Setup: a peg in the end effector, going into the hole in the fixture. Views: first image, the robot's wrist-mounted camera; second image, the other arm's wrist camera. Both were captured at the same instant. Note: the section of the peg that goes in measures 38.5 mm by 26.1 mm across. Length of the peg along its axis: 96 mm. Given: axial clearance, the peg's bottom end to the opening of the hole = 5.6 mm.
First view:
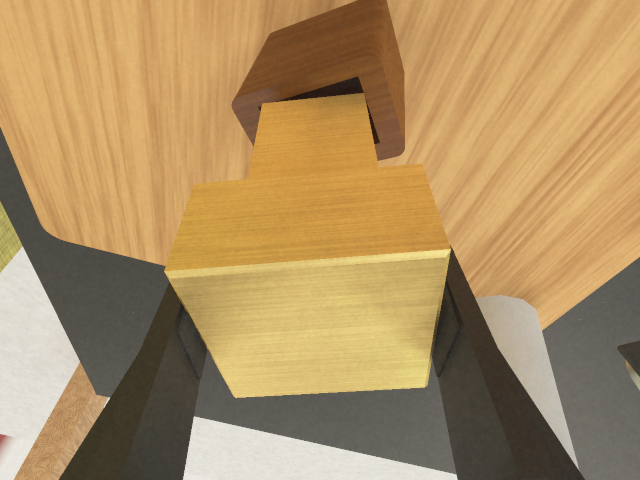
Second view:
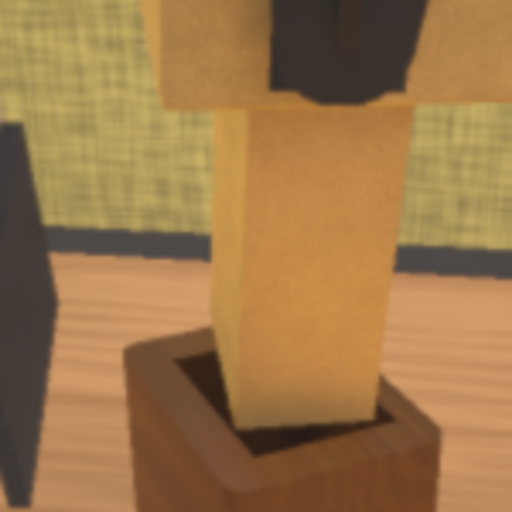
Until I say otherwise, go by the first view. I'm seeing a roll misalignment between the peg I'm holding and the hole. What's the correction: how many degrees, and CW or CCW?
15.3° CCW
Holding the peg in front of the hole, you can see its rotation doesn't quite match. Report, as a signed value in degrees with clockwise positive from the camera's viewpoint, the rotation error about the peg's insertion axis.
+15.3 degrees
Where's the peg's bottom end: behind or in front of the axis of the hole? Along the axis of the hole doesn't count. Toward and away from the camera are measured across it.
in front
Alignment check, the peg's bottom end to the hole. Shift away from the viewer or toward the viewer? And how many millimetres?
away, 1.4 mm
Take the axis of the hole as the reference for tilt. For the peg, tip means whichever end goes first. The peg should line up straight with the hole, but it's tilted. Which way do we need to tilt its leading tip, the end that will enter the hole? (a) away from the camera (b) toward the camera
b
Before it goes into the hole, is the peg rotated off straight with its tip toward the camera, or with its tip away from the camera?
It's rotated with its tip away from the camera.
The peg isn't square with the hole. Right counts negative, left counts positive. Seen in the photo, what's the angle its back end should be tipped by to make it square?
7.6°
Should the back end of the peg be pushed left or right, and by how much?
Left, 7.6°
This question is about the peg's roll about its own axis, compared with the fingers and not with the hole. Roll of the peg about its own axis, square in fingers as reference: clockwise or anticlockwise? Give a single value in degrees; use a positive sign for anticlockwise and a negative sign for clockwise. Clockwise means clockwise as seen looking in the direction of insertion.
5.6
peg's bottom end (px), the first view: (316, 129)
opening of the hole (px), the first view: (319, 125)
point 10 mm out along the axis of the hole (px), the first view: (316, 139)
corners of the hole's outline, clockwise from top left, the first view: (257, 106), (358, 76), (380, 142), (288, 165)
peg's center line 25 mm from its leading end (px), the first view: (316, 165)
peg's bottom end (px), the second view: (287, 362)
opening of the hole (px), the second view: (279, 389)
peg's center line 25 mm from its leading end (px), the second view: (295, 254)
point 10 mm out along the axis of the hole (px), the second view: (279, 344)
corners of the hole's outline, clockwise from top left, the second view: (172, 359), (301, 331), (398, 421), (254, 458)
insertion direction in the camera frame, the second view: [0.02, 0.86, 0.51]
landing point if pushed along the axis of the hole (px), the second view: (287, 387)
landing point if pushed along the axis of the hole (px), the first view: (318, 121)
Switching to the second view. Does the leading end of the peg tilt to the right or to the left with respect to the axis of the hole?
left
